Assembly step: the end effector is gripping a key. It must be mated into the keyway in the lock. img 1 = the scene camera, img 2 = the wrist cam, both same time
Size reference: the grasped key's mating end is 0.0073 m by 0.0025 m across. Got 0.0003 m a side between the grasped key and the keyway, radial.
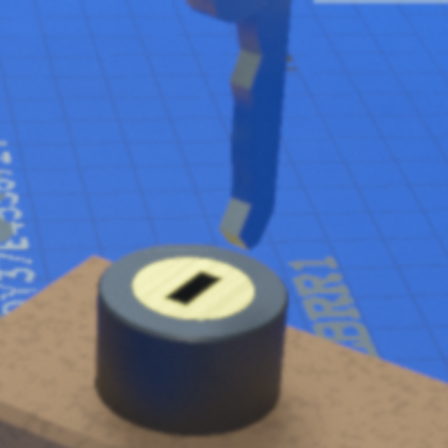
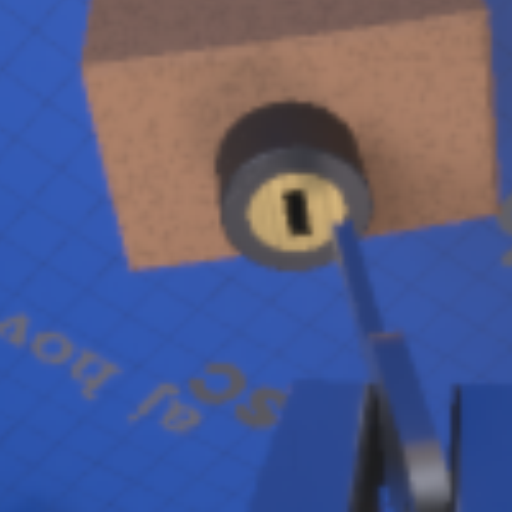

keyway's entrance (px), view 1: (193, 288)
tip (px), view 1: (244, 243)
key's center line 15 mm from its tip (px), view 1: (253, 119)
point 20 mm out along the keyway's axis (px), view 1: (203, 121)
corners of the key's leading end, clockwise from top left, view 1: (229, 243), (240, 234), (259, 242), (248, 251)
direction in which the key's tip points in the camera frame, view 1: [-0.07, 0.76, 0.64]
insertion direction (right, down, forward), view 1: [-0.08, 0.80, 0.59]
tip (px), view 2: (340, 228)
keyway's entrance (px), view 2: (296, 213)
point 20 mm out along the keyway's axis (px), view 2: (313, 305)
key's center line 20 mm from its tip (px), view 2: (369, 332)
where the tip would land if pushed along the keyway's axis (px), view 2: (333, 199)
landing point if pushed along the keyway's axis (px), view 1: (240, 298)
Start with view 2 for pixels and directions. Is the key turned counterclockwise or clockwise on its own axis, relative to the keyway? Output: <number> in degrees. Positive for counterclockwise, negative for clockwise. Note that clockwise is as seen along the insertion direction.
-3
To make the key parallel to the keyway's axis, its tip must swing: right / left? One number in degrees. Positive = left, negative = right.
-2
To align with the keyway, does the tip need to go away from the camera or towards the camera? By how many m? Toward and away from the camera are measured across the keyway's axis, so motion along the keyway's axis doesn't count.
0.001 m away
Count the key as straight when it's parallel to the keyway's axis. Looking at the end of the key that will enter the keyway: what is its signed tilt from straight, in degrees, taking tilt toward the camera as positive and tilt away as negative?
4°
